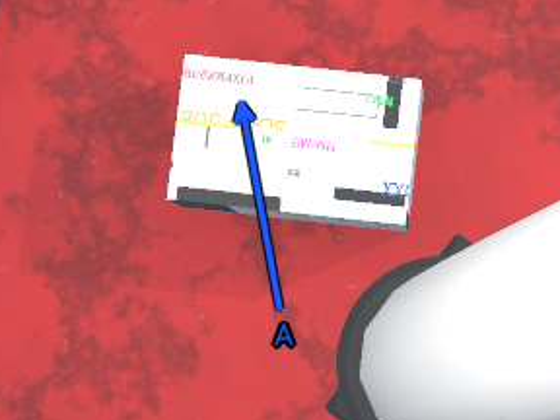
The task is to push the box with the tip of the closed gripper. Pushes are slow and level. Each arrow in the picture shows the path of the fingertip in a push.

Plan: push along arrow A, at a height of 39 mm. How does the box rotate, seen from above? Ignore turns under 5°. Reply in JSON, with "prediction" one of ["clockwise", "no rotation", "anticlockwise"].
{"prediction": "clockwise"}
